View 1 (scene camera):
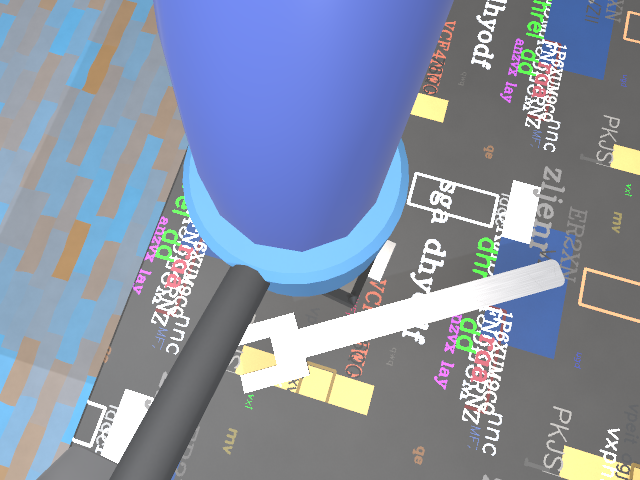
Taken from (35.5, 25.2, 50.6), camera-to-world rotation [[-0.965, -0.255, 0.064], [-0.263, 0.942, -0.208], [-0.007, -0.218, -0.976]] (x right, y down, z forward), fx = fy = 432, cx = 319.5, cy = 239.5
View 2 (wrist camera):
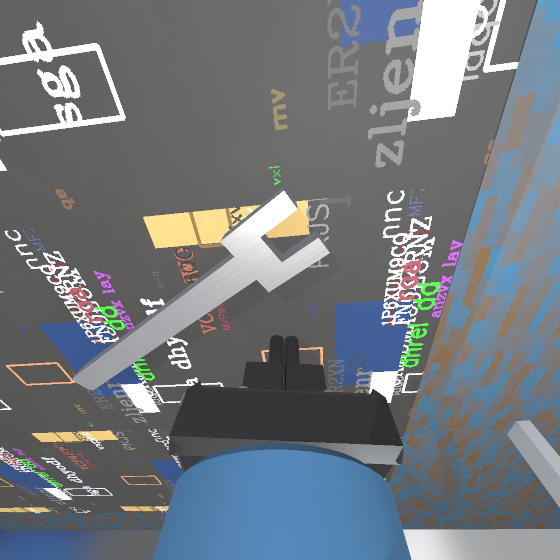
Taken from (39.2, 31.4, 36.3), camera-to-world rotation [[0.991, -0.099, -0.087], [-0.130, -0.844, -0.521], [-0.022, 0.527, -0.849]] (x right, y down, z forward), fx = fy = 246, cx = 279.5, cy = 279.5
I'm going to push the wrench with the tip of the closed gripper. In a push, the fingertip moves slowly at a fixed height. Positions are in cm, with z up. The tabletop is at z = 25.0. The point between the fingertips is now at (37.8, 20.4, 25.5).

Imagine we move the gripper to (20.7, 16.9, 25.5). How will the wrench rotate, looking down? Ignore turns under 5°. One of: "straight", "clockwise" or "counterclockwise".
straight
